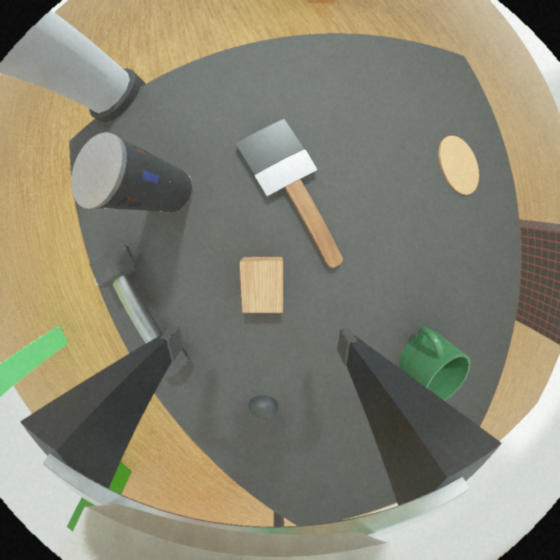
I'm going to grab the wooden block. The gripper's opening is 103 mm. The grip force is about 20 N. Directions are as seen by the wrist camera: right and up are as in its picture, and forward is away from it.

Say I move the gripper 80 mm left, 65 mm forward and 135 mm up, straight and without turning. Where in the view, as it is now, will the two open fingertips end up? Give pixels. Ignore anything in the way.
[147, 191] and [237, 182]

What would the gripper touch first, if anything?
The can

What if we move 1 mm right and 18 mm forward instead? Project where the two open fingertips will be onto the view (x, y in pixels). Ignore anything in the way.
[192, 331] and [333, 333]

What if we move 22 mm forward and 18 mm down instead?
[195, 352] and [329, 354]

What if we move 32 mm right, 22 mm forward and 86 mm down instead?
[240, 426] and [358, 421]

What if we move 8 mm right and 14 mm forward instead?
[199, 333] and [343, 334]
